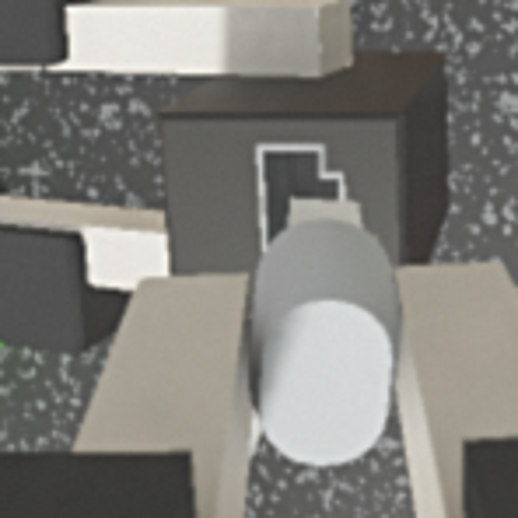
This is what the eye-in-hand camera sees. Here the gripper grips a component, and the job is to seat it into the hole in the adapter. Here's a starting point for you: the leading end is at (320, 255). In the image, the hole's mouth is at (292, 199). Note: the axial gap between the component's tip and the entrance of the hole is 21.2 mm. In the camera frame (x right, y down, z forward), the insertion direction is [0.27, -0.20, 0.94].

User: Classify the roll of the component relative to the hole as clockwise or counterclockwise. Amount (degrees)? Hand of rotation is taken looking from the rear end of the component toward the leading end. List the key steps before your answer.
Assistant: Across its leading end, its midline runs from (276, 253) to (364, 258)
Matched to the hole, that would run from (276, 257) to (364, 254)
So it's rolled about 6° clockwise
Answer: 6° clockwise
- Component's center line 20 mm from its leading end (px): (323, 327)
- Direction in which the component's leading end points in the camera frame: [0.06, -0.20, 0.98]
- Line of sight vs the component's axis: 18°
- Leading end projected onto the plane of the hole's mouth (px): (357, 200)
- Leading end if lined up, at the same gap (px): (246, 254)
